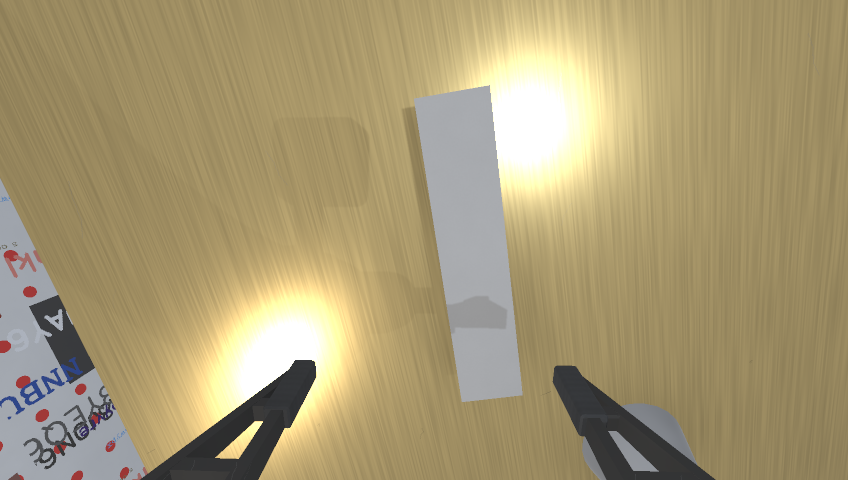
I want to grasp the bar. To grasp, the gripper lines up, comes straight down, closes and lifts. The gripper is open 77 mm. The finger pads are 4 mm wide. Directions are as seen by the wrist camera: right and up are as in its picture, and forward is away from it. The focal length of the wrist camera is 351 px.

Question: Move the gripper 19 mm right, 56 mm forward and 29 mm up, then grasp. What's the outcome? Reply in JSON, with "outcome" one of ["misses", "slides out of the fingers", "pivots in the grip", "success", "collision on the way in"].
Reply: {"outcome": "misses"}
